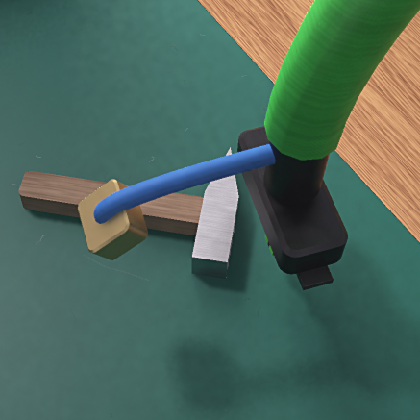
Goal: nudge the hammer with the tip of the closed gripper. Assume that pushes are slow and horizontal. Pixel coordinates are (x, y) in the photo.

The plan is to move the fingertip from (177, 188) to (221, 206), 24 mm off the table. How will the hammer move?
It slides, and turns clockwise by about 25° (seen from above).
